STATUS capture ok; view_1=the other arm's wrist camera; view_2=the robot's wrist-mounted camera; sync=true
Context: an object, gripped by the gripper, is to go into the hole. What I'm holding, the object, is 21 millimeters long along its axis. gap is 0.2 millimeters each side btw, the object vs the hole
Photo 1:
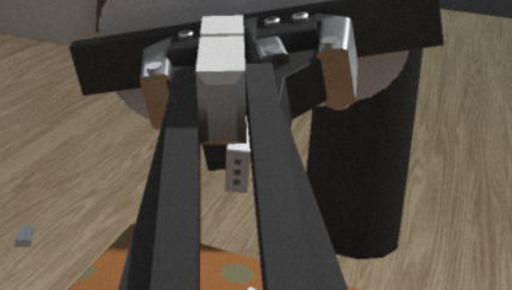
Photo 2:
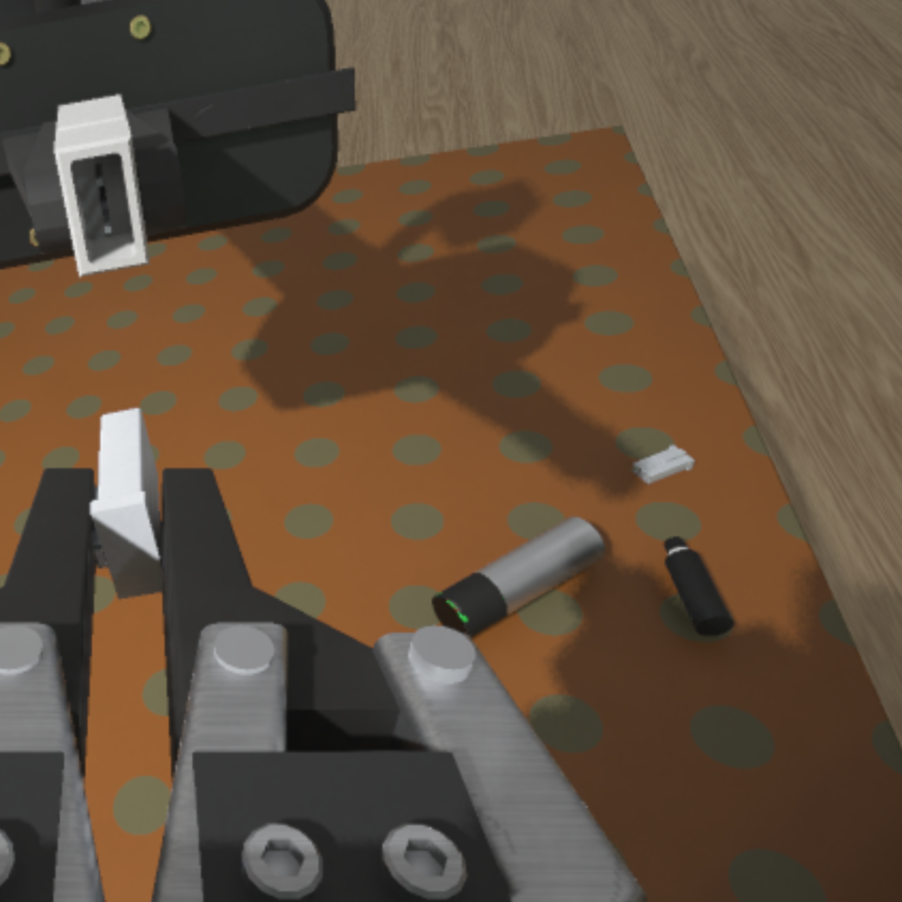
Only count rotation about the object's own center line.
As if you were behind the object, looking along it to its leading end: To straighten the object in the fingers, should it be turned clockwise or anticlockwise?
clockwise
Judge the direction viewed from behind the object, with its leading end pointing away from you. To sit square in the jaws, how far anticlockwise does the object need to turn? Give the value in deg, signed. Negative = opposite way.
-13
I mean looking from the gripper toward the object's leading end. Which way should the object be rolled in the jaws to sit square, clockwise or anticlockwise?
clockwise
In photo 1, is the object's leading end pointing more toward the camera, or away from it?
toward
